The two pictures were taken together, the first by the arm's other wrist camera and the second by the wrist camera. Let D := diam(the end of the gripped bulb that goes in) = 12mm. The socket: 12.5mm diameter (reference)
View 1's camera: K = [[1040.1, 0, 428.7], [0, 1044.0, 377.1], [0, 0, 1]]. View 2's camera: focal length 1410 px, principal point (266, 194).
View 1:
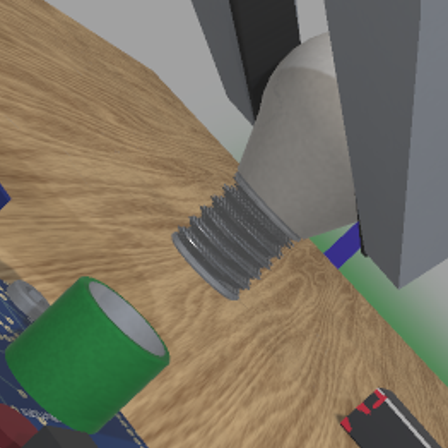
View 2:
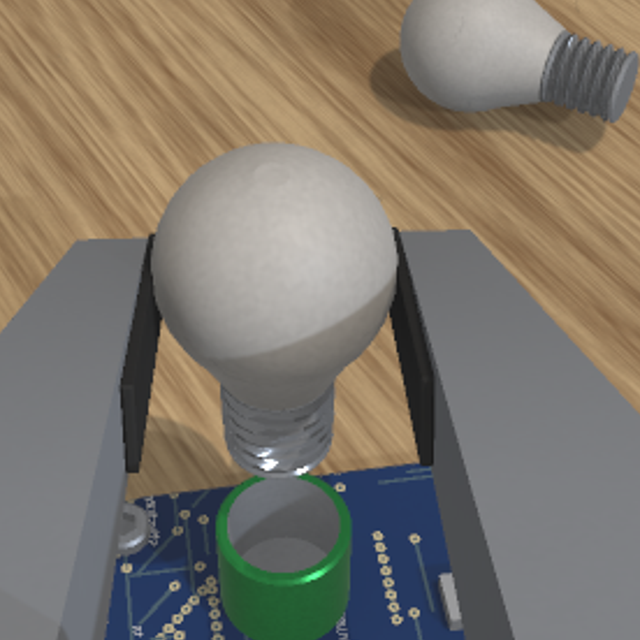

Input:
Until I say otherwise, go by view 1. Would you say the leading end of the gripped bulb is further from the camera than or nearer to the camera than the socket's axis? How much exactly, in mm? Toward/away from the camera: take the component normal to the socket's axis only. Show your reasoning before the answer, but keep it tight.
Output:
View 1: bottom at (202, 269), socket at (127, 318)
View 2: bottom at (278, 437), socket at (283, 523)
Let g be the gap along the axis, d the offset away from view 1's camera, and s the offset downward in view 1
s ≈ 1.9 mm
In view 1 it looks 11.1 mm out along the axis: 0.97 g + 0.23 d = 11.1
In view 2 it looks -0.3 mm across the axis (right is positive): -0.58 d + 0.82 s = -0.3
Solving: g = 10.7 mm, d = 3.2 mm
So: 3.2 mm further
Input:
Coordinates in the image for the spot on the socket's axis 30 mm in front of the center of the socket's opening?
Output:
(302, 152)
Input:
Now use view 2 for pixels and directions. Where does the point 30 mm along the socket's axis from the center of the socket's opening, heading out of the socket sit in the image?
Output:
(279, 342)
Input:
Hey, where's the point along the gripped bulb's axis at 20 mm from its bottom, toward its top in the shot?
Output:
(275, 310)
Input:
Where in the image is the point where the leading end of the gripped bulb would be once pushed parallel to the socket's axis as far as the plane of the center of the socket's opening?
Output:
(280, 495)
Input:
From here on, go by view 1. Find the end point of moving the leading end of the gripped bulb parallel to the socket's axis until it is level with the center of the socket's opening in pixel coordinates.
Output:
(143, 325)
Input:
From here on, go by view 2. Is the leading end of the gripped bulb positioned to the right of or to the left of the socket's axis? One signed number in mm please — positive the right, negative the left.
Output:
-0.3
